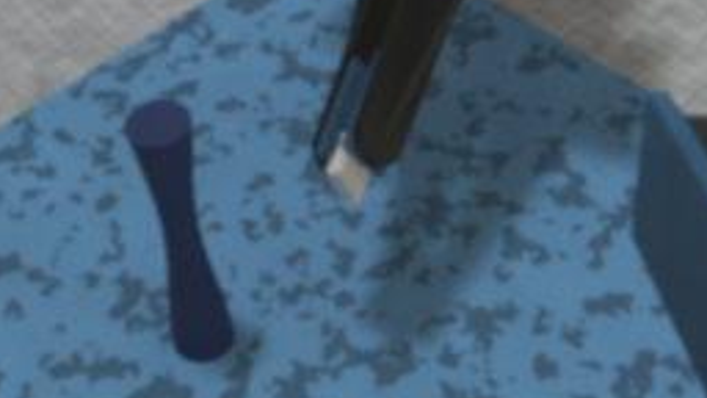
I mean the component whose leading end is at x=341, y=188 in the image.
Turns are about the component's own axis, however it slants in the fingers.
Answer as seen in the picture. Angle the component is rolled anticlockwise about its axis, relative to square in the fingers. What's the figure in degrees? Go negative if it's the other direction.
-15.9
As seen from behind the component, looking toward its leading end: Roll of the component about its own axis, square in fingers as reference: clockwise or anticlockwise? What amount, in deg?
15.9° anticlockwise
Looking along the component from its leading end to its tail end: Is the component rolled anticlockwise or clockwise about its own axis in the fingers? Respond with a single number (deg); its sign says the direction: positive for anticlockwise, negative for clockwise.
-15.9
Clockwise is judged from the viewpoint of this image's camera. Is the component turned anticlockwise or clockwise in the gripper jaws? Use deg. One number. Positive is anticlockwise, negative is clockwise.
-15.9
